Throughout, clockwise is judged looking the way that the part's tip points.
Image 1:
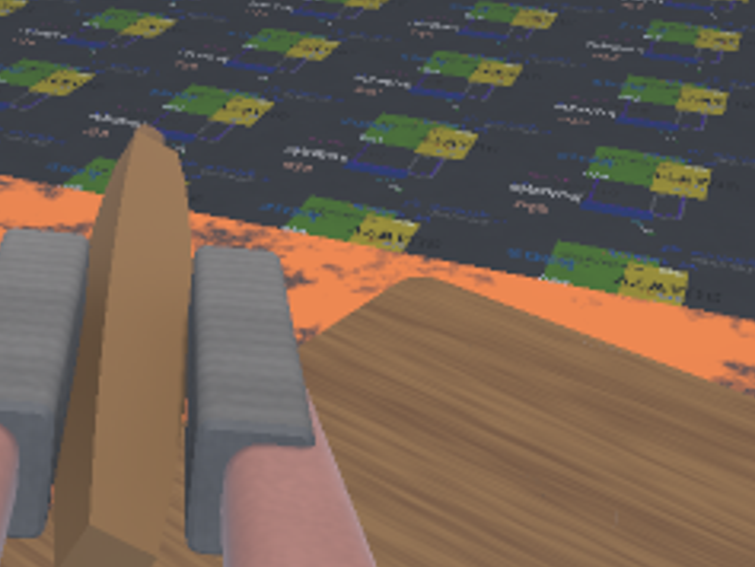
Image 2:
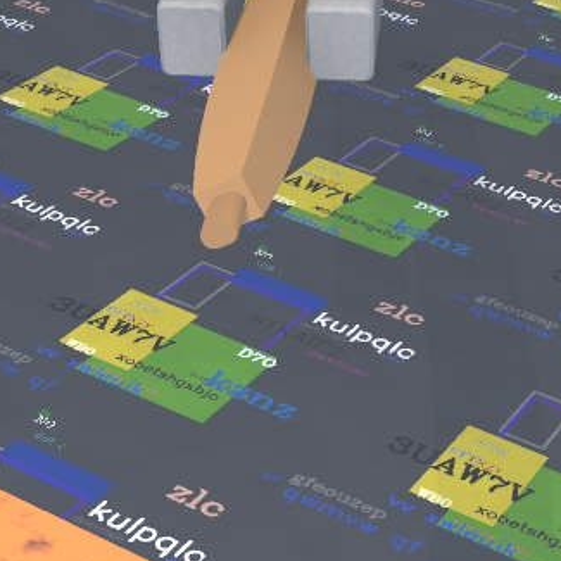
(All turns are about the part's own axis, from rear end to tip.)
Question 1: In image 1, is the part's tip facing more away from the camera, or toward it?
away
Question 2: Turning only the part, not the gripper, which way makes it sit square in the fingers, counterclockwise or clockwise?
counterclockwise
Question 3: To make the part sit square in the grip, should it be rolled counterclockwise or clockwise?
counterclockwise
